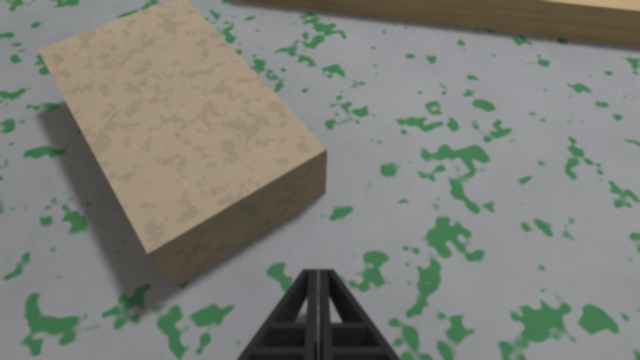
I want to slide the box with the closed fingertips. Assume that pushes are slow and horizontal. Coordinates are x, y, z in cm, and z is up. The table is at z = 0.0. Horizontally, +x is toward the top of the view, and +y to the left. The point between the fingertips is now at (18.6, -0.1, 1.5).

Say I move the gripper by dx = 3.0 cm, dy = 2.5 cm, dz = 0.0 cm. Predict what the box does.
It slides along with almost no turn.
